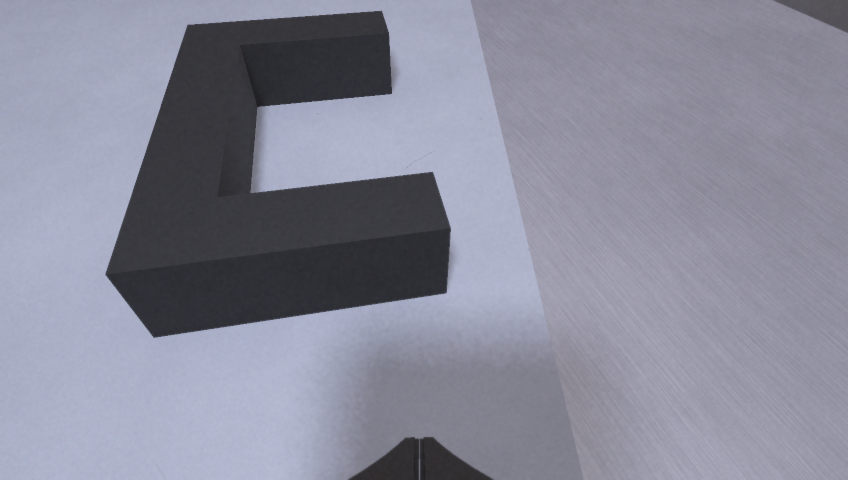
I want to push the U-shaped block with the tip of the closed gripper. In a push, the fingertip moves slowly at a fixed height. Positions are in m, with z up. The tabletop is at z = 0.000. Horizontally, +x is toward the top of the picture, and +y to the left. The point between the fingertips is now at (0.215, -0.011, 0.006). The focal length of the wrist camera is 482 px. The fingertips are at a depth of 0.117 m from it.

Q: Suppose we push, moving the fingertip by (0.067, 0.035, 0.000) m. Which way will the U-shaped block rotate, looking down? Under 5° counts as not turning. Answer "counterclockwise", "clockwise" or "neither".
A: neither
